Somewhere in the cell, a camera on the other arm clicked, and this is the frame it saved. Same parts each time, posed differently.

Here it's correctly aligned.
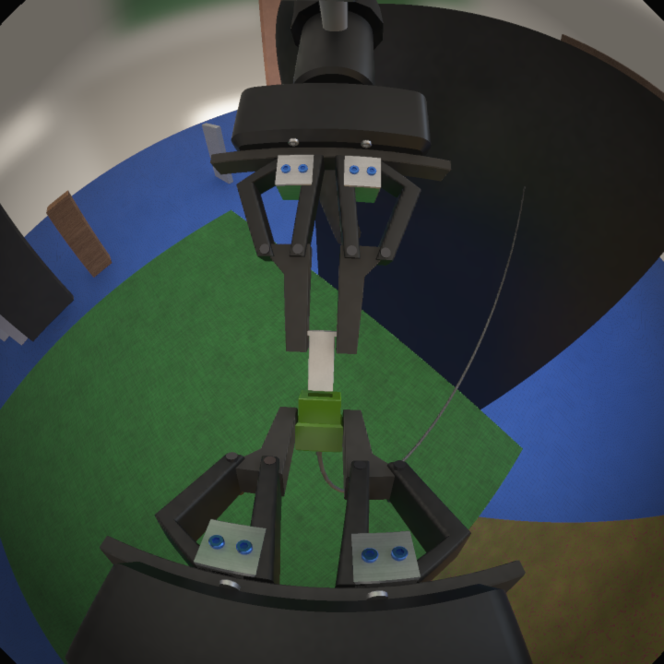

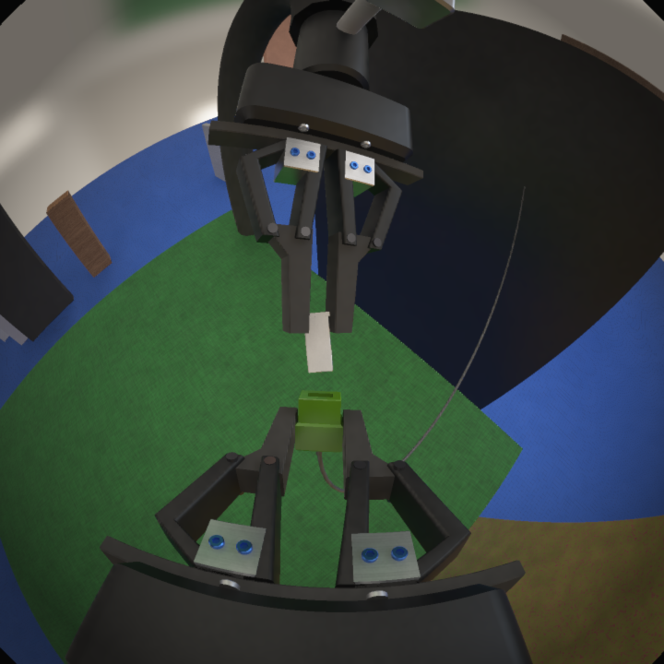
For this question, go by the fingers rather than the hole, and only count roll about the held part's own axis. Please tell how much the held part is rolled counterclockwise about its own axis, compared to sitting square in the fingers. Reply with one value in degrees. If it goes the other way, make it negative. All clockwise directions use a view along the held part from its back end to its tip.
-25.5
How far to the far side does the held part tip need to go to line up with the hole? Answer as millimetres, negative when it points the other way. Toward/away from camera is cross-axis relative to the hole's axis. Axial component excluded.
-3.3
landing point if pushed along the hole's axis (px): [320, 392]

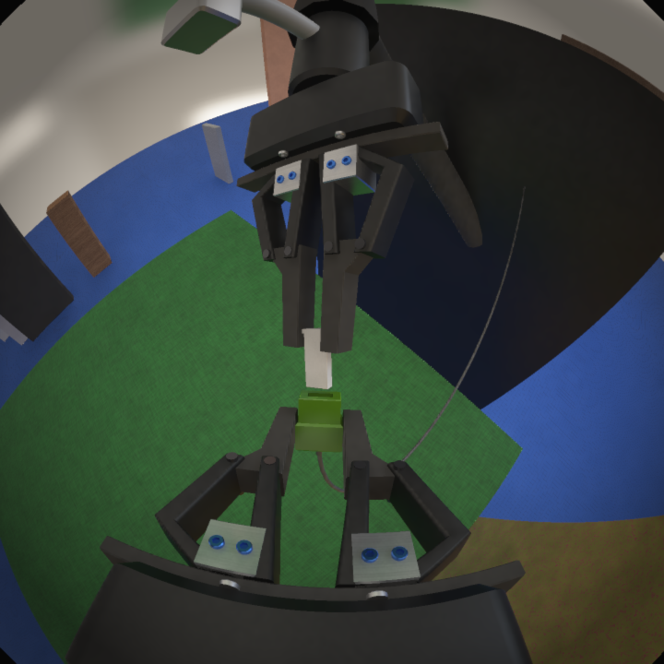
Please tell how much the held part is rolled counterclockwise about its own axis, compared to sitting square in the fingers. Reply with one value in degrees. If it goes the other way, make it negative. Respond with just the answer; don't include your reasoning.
8.7
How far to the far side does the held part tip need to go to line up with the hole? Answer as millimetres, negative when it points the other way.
-1.4
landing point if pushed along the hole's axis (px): [318, 394]

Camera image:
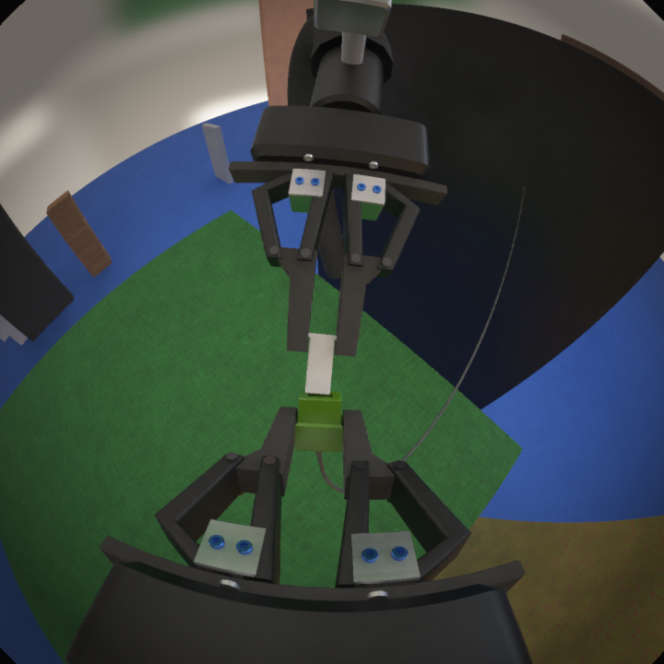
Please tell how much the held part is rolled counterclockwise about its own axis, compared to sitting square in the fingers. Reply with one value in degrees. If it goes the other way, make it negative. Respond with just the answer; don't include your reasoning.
0.0
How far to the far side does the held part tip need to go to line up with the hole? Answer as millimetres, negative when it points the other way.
0.4
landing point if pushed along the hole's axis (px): [317, 395]

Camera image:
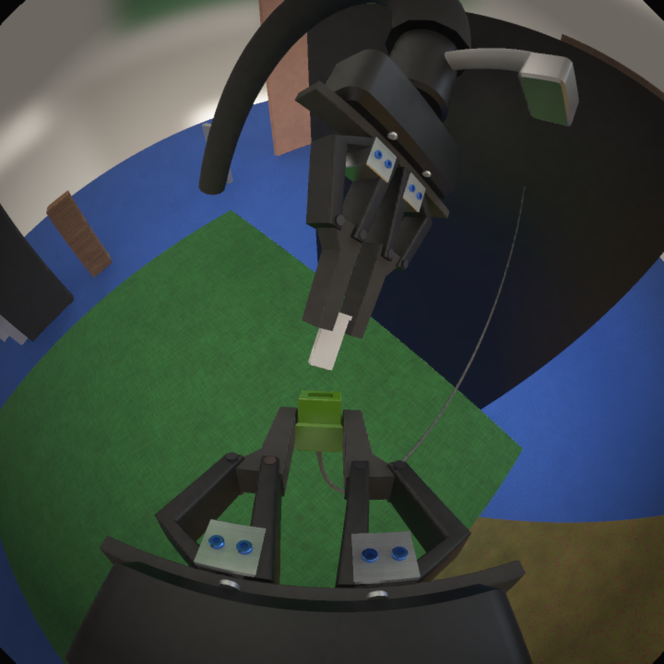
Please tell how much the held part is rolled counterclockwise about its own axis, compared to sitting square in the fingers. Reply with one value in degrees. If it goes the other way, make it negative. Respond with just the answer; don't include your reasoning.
-29.6
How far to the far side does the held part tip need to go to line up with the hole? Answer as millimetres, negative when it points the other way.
-6.1
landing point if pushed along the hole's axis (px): [319, 391]

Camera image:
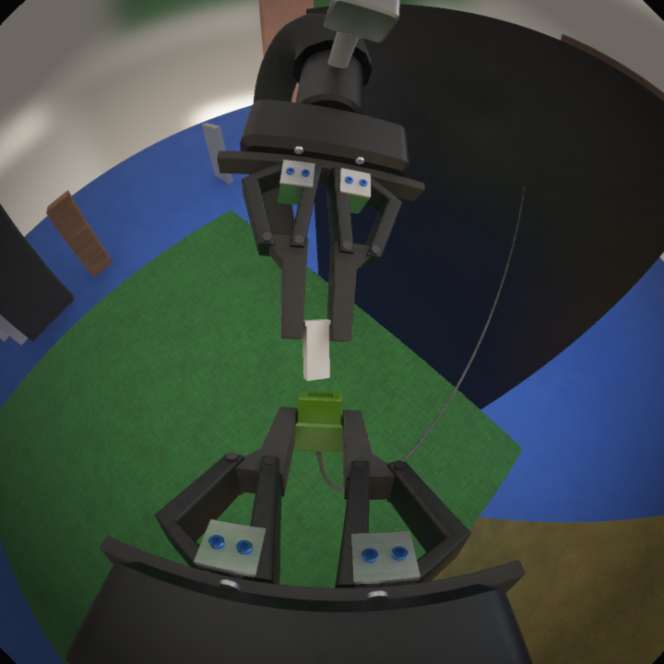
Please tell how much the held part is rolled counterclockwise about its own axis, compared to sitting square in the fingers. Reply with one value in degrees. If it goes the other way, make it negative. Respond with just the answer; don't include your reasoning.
14.3
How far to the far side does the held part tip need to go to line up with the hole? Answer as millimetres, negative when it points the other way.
-2.9
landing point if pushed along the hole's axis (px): [316, 393]

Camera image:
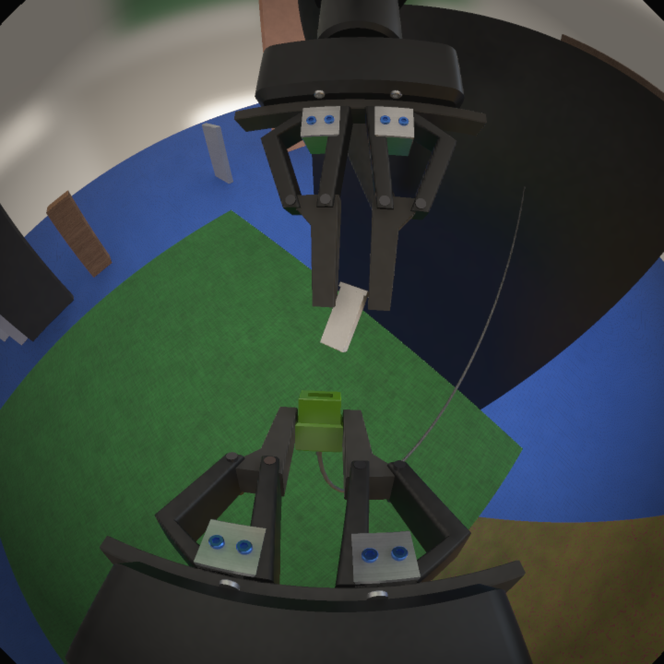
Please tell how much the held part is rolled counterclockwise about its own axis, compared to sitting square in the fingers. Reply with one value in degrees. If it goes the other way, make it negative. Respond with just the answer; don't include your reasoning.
-16.3
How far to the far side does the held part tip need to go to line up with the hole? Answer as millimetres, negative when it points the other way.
6.0
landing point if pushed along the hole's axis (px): [331, 399]

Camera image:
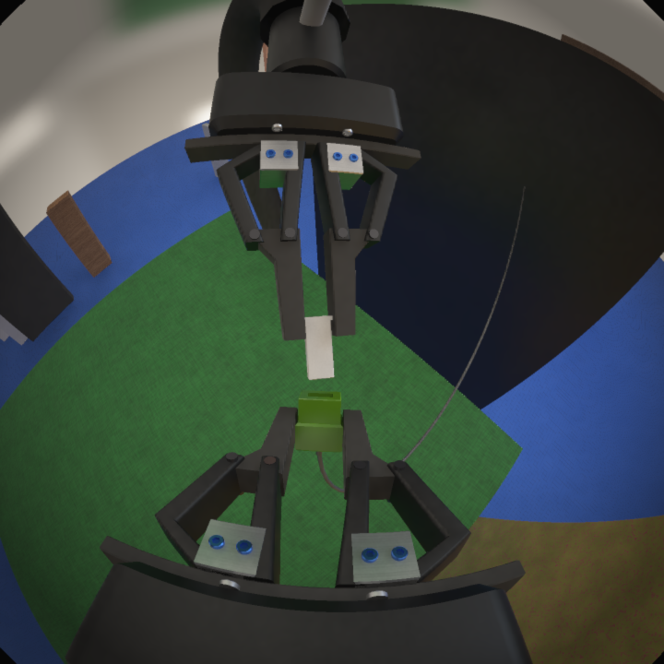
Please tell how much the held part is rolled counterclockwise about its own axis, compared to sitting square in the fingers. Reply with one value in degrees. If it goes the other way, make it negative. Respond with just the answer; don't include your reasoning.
-3.4
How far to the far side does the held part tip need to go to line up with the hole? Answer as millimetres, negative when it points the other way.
3.5
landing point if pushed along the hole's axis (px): [320, 397]
